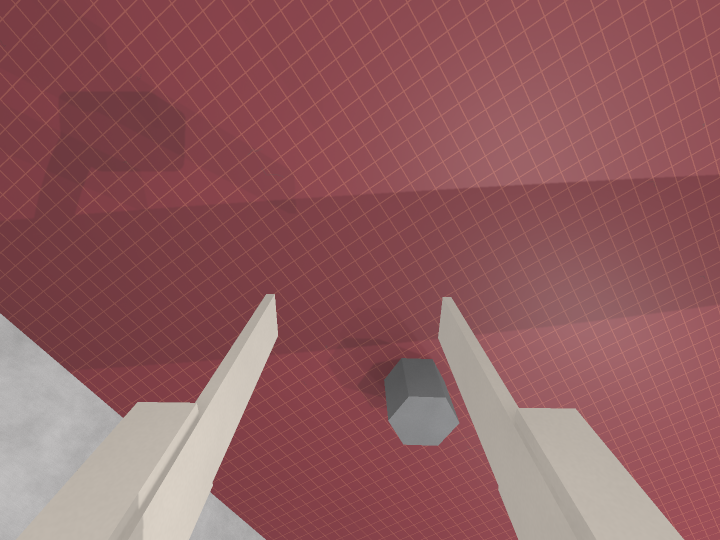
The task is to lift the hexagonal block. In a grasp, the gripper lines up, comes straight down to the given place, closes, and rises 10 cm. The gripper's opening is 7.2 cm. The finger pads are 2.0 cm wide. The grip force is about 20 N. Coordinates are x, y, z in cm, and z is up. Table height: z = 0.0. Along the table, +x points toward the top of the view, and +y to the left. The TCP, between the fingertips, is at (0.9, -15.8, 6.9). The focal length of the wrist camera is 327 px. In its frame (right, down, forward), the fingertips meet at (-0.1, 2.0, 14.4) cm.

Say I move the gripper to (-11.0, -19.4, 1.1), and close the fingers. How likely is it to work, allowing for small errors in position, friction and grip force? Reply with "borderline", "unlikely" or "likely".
borderline

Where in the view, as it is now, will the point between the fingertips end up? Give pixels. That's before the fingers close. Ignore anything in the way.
(408, 422)
